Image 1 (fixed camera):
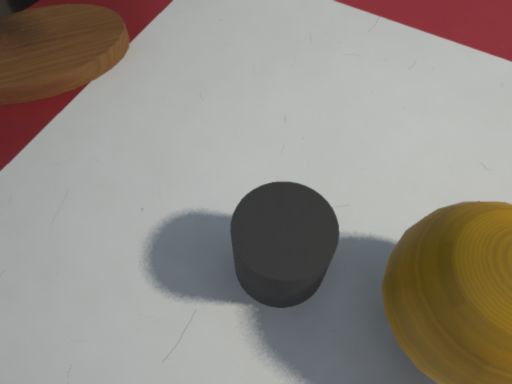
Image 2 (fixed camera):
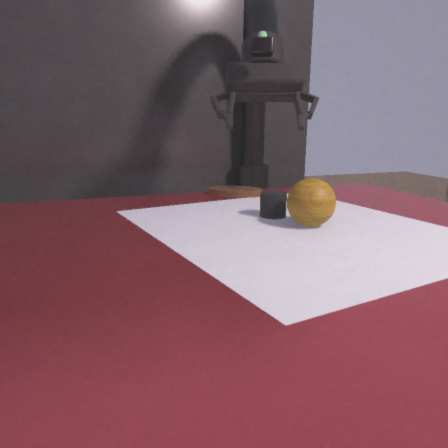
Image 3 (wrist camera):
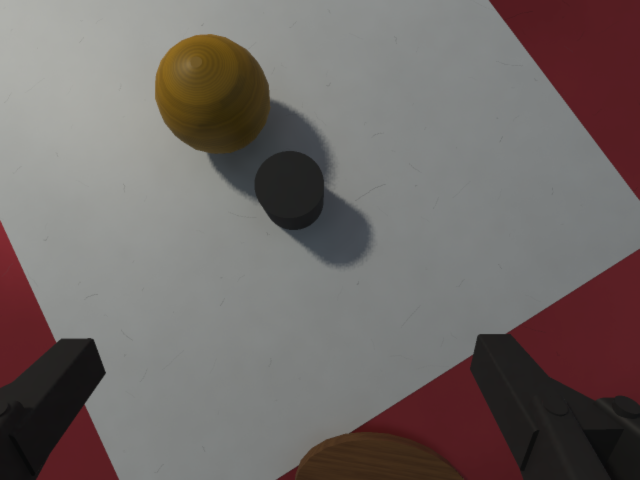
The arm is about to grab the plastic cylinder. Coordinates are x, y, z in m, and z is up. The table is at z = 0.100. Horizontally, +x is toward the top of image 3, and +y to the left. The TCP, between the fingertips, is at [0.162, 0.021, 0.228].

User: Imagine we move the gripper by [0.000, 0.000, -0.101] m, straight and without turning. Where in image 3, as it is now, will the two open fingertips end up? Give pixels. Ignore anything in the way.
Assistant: [209, 327] and [398, 325]

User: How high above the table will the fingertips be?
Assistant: 0.026 m

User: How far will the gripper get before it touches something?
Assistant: All the way
